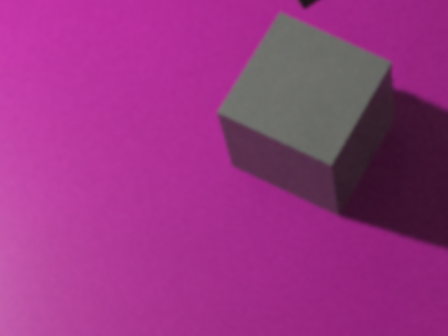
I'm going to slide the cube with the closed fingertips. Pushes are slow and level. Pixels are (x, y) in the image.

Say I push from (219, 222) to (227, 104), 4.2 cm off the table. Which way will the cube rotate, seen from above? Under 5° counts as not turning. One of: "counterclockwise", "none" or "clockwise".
clockwise
